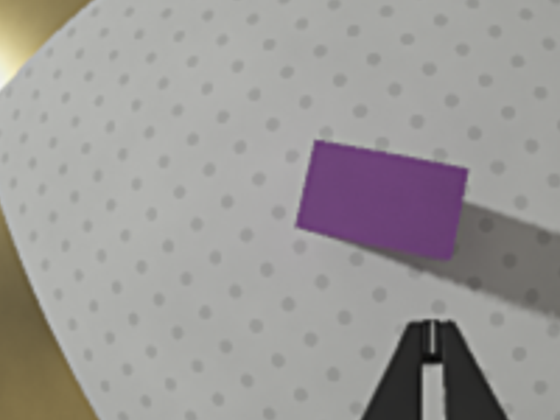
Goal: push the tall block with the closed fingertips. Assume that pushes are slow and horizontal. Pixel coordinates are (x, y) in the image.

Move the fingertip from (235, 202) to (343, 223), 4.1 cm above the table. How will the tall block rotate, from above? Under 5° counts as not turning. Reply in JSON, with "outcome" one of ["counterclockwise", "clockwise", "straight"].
{"outcome": "counterclockwise"}
